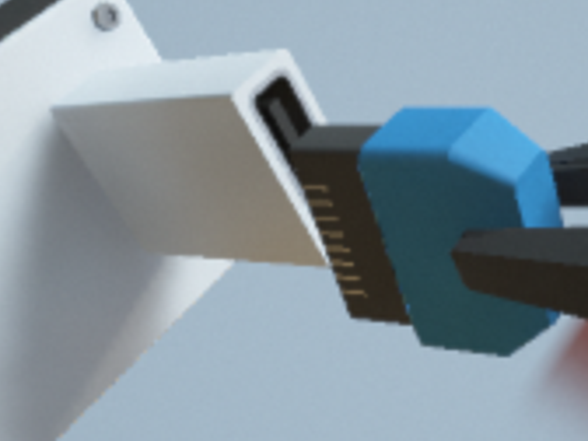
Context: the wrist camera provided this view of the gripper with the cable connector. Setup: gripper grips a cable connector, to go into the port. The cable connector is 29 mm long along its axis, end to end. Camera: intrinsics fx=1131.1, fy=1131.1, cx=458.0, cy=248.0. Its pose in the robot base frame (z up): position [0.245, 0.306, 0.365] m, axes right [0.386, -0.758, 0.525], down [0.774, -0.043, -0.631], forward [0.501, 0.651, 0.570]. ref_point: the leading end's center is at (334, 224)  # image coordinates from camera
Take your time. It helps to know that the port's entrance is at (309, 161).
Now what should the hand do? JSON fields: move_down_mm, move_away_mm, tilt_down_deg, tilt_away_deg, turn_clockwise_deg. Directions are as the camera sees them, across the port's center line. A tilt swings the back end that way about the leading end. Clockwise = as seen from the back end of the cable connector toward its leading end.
{"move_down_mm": -8.1, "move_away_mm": 13.2, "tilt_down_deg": -2, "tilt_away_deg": -9, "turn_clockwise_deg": -5}
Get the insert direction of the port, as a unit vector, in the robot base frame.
[0.00, 1.00, 0.00]
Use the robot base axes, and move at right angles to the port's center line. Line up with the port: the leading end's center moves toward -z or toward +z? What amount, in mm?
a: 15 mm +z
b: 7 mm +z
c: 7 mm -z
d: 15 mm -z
a
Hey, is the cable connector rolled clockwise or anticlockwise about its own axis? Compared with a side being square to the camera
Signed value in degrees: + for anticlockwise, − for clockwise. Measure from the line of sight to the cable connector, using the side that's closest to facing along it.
+36
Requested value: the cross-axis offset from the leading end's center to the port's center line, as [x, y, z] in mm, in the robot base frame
[1.6, 0.0, 15.4]
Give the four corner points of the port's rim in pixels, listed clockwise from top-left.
(250, 100), (283, 70), (363, 216), (334, 247)
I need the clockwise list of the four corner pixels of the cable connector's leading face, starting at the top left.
(285, 149), (317, 120), (377, 290), (350, 322)
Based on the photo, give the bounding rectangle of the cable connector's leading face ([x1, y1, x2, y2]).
[285, 120, 377, 322]
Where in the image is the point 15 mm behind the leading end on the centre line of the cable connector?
(438, 231)
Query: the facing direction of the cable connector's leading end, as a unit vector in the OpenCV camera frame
[-0.85, -0.07, 0.52]
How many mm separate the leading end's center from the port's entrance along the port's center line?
19 mm
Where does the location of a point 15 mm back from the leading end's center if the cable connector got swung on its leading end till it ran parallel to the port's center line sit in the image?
(425, 228)
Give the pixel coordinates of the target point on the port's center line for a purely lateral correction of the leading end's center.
(409, 160)
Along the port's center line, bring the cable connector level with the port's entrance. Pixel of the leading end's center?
(234, 220)
